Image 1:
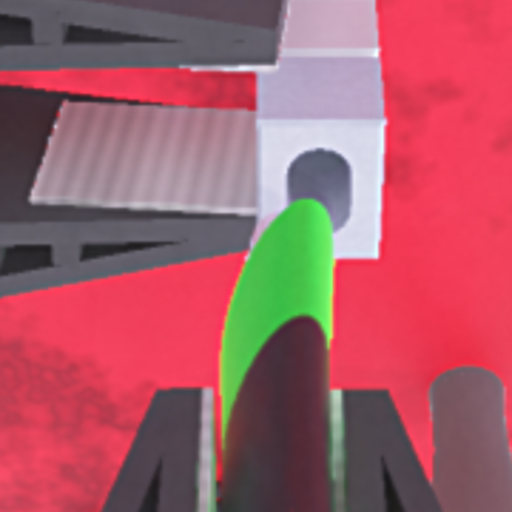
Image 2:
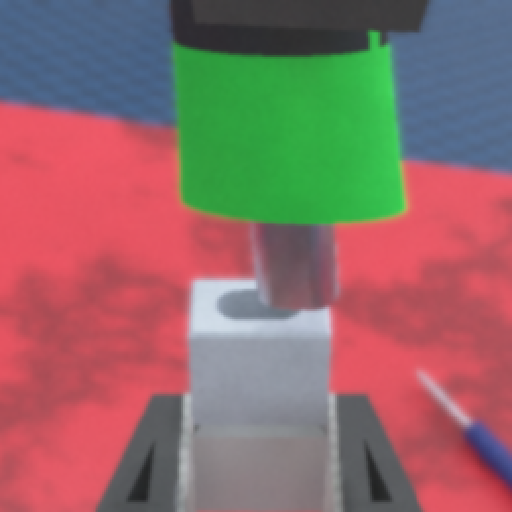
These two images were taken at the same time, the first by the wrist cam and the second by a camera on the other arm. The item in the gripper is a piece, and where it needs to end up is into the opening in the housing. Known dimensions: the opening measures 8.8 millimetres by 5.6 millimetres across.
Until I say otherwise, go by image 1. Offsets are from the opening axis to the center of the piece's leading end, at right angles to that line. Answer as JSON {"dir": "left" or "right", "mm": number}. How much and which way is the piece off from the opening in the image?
{"dir": "left", "mm": 3.6}

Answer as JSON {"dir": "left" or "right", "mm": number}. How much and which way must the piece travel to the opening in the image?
{"dir": "right", "mm": 3.6}

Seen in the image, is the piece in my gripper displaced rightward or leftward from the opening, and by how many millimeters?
Leftward, 3.6 mm

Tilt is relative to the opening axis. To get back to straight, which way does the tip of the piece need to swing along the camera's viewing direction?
Toward the camera

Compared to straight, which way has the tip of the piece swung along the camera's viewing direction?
Away from the camera

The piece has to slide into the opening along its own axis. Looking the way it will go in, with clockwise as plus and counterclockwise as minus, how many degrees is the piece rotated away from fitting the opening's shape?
+15°

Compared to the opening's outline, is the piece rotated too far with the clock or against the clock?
with

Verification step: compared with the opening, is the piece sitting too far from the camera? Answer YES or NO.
YES

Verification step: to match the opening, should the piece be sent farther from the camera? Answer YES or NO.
NO
